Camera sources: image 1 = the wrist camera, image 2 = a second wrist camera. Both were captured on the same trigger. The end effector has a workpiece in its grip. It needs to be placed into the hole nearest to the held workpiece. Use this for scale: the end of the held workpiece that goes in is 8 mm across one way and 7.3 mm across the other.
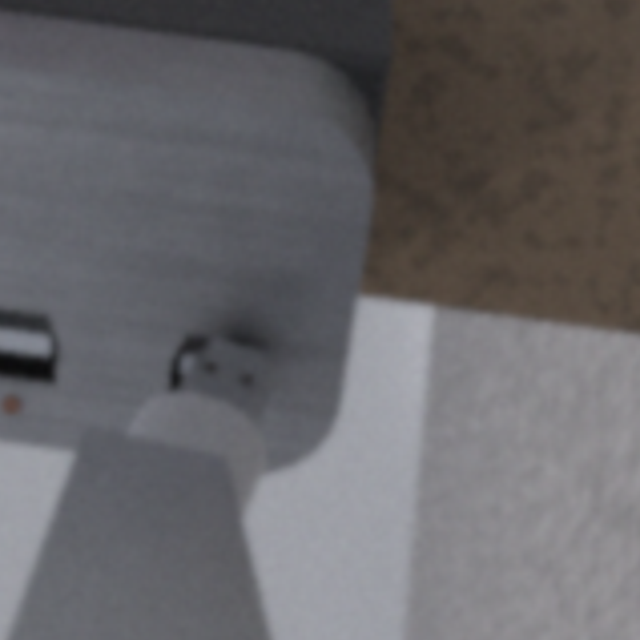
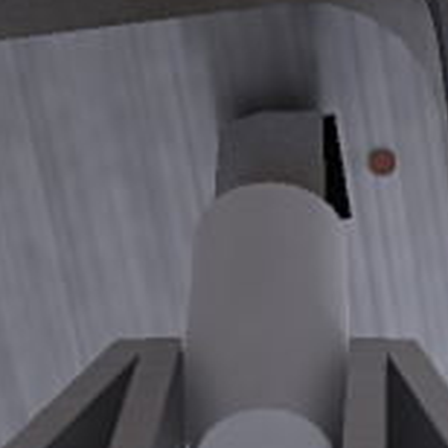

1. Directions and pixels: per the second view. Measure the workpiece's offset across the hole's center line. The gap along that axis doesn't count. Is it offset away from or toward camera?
Toward
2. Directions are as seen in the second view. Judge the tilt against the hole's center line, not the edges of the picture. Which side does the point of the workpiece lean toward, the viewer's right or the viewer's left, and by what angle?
The viewer's left, 4°
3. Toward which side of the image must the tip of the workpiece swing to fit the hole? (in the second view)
Right
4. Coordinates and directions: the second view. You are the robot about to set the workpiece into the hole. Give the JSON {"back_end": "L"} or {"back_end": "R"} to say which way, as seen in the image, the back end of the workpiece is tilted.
{"back_end": "R"}
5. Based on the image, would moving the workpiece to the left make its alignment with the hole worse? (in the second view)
Yes
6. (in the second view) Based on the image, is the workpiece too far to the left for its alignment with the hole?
Yes
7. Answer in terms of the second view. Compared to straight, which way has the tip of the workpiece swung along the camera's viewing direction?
Toward the camera
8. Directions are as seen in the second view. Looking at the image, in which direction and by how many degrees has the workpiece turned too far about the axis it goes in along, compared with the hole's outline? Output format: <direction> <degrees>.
clockwise 8
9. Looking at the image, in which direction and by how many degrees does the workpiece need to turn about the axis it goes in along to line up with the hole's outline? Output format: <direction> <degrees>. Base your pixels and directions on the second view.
counterclockwise 8
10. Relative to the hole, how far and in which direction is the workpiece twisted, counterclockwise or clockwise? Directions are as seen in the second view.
It's twisted 8° clockwise.
